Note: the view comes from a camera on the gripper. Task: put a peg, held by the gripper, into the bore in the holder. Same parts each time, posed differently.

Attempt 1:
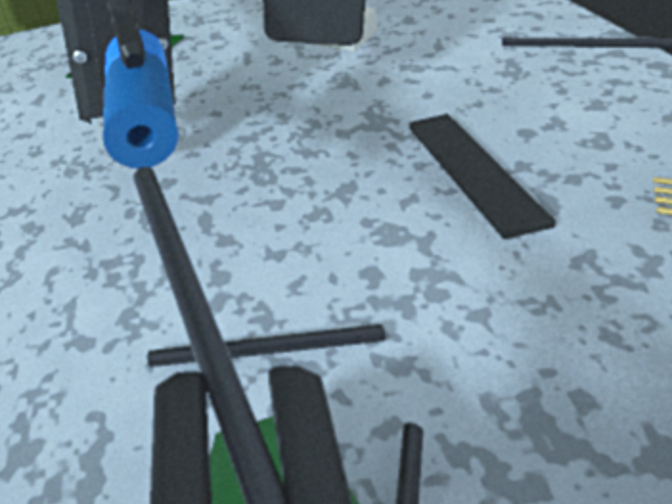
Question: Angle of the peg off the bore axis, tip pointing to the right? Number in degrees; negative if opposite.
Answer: -10
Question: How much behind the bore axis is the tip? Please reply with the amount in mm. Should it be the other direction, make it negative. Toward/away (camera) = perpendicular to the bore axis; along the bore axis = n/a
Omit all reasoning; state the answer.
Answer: -3.7

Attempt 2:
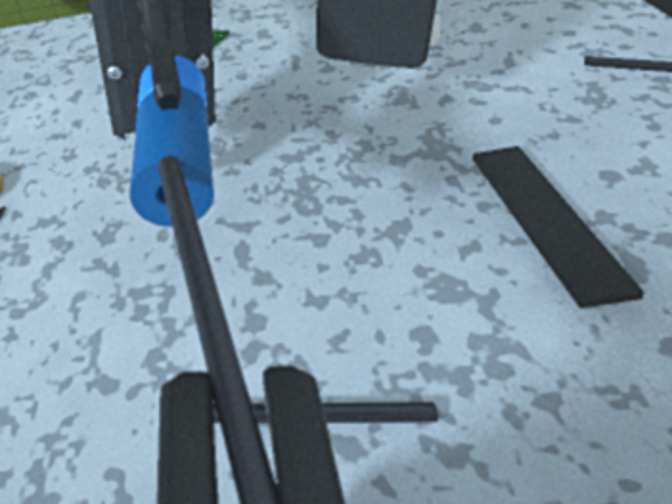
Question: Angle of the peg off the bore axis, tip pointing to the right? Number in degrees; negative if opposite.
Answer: -10
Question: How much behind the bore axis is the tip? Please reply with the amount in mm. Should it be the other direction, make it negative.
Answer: -8.9

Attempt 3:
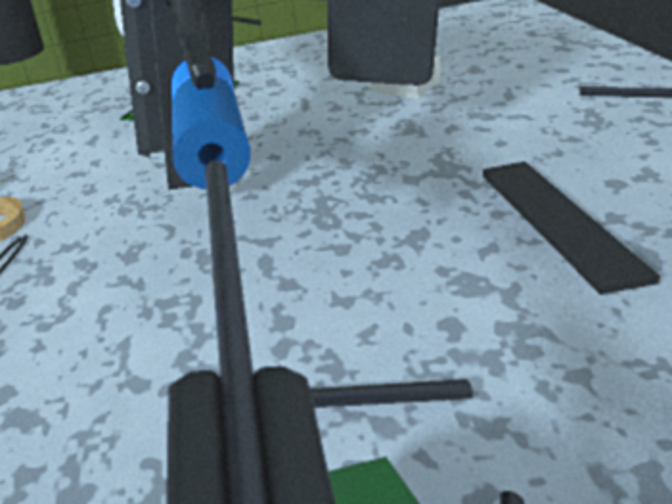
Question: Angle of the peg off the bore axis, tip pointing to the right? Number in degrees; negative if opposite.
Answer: 2
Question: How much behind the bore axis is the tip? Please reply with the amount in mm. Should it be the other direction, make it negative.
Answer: -4.0
